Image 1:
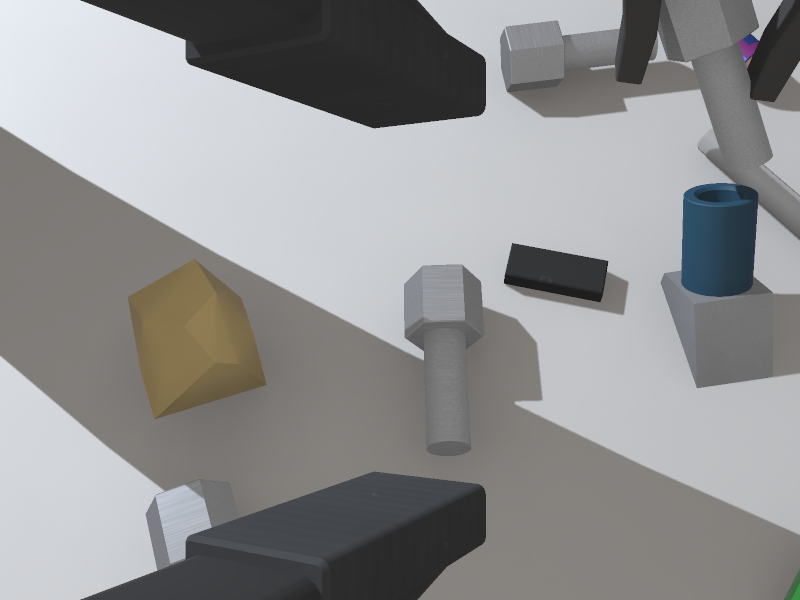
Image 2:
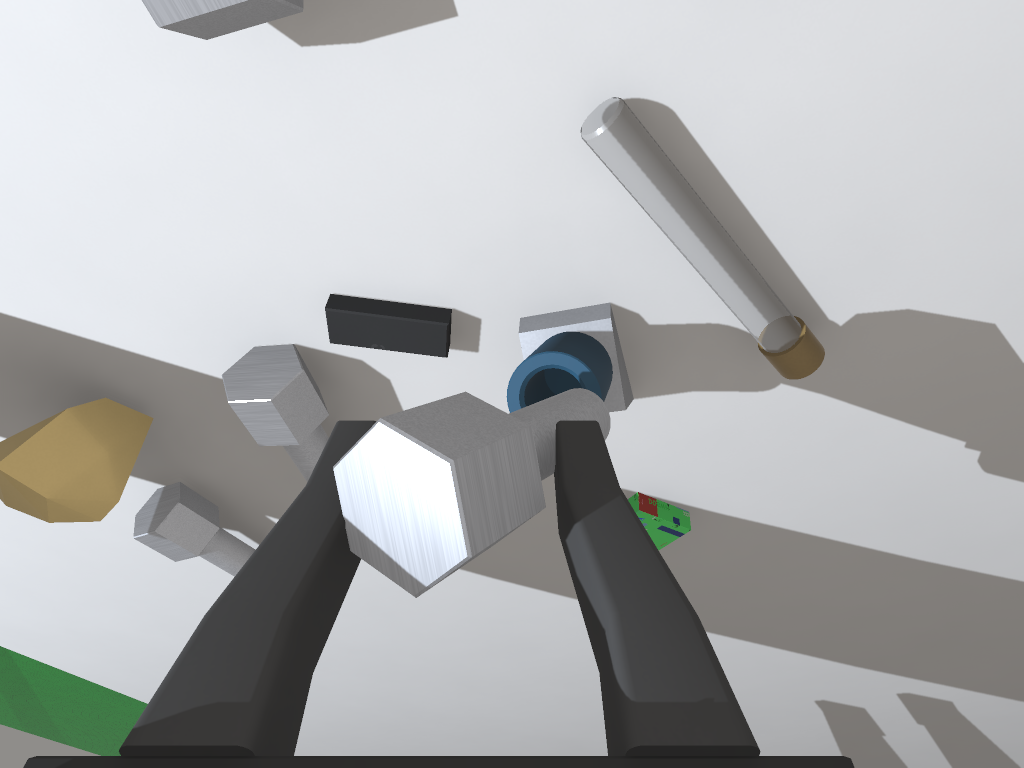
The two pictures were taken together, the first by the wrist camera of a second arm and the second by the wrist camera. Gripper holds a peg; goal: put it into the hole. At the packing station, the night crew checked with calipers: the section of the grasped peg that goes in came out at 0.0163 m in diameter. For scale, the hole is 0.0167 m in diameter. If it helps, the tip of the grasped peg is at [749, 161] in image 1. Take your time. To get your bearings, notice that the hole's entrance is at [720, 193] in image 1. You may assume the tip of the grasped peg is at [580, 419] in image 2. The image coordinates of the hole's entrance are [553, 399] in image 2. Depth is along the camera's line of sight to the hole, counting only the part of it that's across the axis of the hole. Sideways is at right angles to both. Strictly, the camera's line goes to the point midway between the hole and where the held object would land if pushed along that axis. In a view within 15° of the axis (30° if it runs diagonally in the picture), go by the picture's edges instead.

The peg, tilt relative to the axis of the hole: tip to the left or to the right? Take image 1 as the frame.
right

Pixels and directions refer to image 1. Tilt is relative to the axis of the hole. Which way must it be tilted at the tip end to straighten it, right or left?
left
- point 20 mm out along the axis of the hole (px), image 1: [722, 141]
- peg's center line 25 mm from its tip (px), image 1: [729, 98]
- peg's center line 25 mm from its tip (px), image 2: [532, 443]
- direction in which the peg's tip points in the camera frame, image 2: [0.52, -0.18, 0.83]
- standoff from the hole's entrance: 1.2 cm
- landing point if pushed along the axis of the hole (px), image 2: [586, 407]
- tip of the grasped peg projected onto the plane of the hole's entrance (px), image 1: [747, 193]

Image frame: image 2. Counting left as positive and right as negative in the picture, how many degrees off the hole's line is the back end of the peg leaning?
17°
